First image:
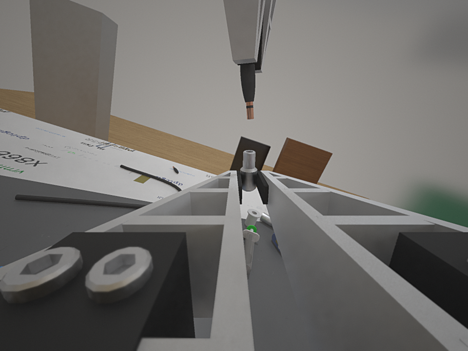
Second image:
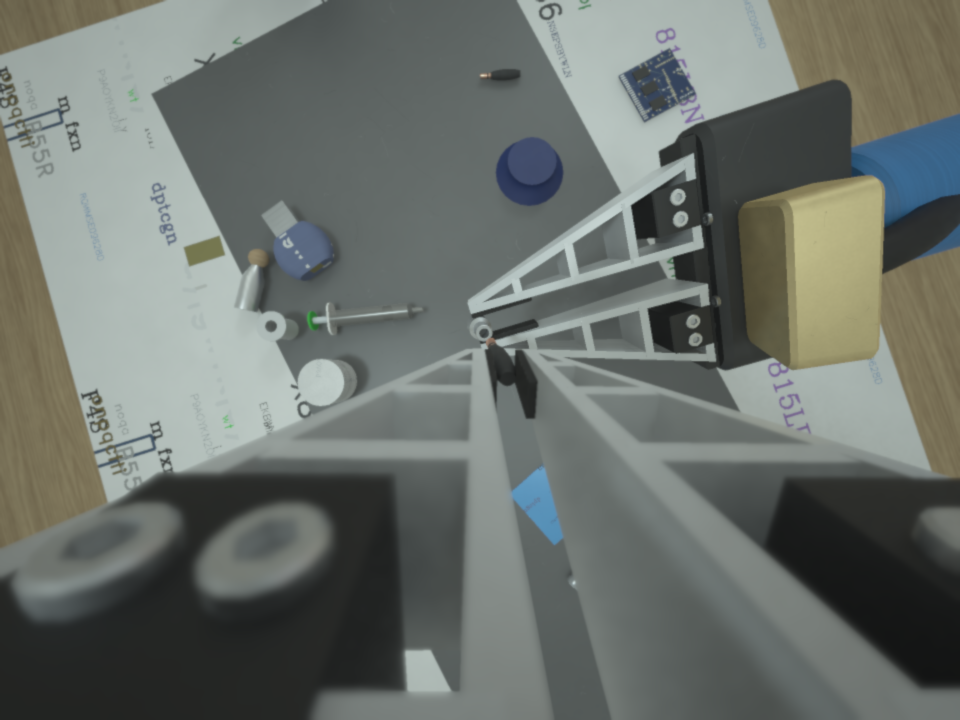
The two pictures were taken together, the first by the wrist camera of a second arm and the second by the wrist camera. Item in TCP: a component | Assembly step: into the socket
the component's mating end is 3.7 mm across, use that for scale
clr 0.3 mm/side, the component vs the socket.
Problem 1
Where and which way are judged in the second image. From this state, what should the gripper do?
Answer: Swing the component's tail end 6.0 deg toward the top of the picture, pivoting on its leading end. Then push it straight in.
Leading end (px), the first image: (250, 119)
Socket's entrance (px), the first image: (249, 151)
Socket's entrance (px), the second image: (484, 333)
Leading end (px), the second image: (490, 342)
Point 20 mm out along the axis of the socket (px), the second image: (492, 343)
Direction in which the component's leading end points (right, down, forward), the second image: [-0.12, -0.36, 0.93]
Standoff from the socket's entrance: 18 mm
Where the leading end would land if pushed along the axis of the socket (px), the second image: (483, 333)
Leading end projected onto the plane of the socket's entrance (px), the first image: (249, 151)
